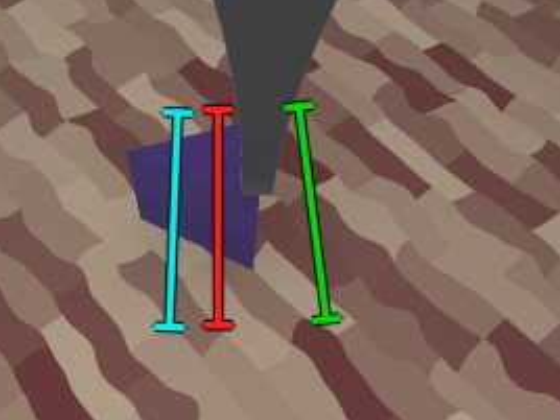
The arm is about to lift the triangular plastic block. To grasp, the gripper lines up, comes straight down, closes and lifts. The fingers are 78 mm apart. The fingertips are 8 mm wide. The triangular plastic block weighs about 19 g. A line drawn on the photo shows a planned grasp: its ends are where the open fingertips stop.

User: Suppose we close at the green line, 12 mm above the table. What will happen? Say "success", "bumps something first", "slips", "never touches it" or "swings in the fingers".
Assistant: never touches it
